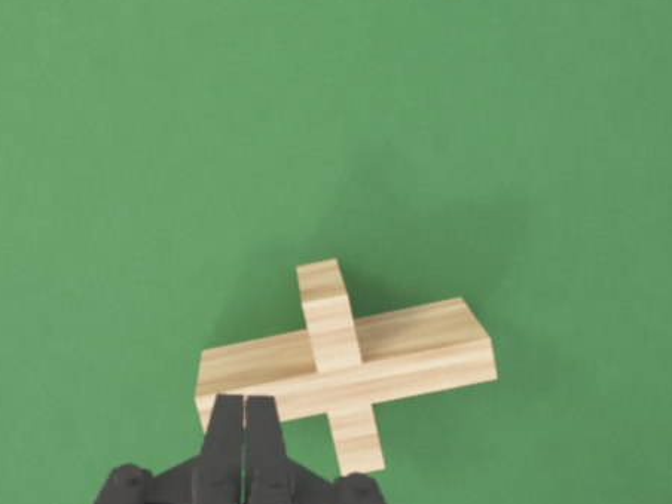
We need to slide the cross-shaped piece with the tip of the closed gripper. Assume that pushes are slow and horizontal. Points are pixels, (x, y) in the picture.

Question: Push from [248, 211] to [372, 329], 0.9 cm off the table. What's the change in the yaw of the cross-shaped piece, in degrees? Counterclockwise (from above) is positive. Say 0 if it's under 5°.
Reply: -44
